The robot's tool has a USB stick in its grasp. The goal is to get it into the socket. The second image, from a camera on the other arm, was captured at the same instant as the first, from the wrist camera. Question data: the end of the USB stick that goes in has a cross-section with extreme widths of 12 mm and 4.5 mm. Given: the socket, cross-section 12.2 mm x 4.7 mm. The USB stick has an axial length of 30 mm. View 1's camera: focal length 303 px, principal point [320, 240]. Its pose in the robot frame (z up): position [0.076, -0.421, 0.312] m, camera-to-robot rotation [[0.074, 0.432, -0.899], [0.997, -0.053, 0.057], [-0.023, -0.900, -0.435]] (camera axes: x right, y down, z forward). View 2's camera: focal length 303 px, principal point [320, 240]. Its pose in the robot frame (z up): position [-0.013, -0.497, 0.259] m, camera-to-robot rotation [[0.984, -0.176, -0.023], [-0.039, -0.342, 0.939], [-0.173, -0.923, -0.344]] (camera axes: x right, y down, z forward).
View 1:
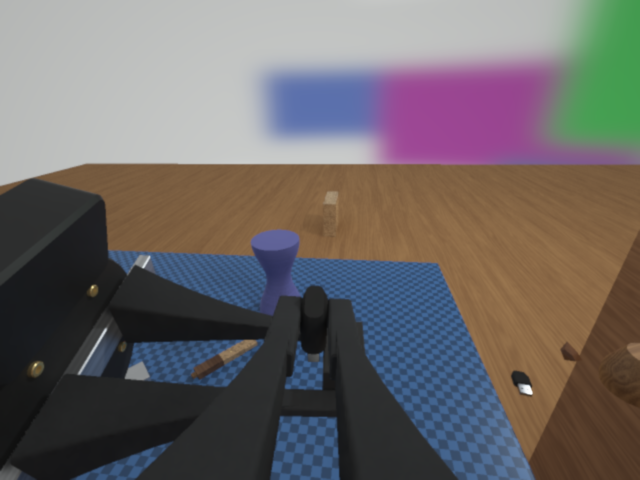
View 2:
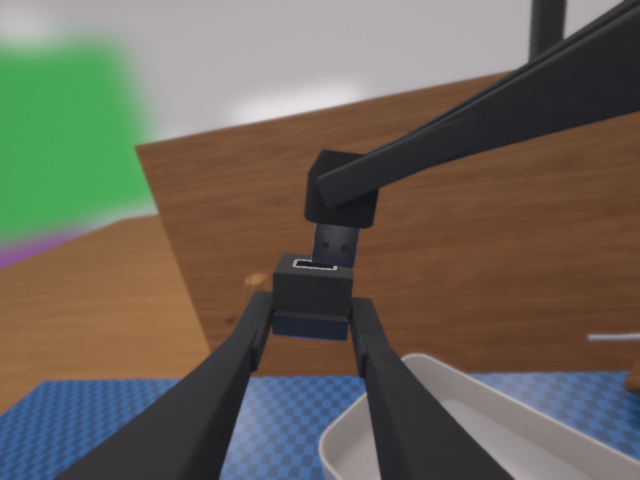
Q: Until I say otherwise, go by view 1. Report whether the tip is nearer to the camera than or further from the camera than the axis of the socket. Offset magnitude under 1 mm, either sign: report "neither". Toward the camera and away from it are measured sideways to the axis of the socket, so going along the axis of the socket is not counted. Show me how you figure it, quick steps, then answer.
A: View 1: tip at [314, 347], socket at [344, 344]
View 2: tip at [332, 262], socket at [315, 264]
Let g be the gap along the axis, d the offset away from view 1's camera, and s the offset to the right in view 1
s ≈ -12.1 mm
In view 1 it looks -2.8 mm out along the axis: 0.53 g + 0.84 d + 0.07 s = -2.8
In view 2 it looks 0.8 mm out along the axis: 0.92 g + 0.05 d + 0.39 s = 0.8
Solving: g = 6.3 mm, d = -6.3 mm
So: Nearer

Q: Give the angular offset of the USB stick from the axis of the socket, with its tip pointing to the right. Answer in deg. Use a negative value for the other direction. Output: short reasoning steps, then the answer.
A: Tip at [314, 347]
30 mm back along its center line: [314, 300]
If it were straight, that would be at [314, 297]
The difference has a component of 0.3 px to the right
At about 3.05 px/mm, that's 0.3 / 3.05 = 0.1 mm
Its back end leans asin(0.1 / 30) = 0° that way
So: 0

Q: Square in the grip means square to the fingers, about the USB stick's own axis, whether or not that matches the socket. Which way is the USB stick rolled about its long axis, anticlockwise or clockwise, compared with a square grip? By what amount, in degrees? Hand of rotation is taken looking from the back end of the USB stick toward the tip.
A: 0°

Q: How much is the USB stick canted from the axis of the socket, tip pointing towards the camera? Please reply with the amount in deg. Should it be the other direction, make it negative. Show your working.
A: If it were straight, the USB stick would be seen about 31° from end-on
It's seen about 28° from end-on
Its back end leans 31 - 28 = 3° nearer to the camera, so its tip points further from the camera
So: -3

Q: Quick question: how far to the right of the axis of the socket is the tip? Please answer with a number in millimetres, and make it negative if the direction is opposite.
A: -12.1
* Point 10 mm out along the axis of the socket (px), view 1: [346, 330]
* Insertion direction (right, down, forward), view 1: [-0.02, 0.78, 0.63]
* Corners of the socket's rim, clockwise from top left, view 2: [297, 260], [333, 263], [333, 269], [295, 265]
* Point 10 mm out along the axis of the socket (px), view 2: [316, 235]
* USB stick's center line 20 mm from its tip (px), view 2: [342, 192]
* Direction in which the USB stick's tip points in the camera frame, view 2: [-0.11, 0.94, 0.32]
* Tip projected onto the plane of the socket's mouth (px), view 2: [330, 283]
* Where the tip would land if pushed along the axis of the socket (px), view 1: [313, 356]

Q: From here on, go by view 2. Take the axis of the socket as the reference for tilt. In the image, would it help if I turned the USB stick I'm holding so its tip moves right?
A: Yes

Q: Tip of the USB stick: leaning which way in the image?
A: Left
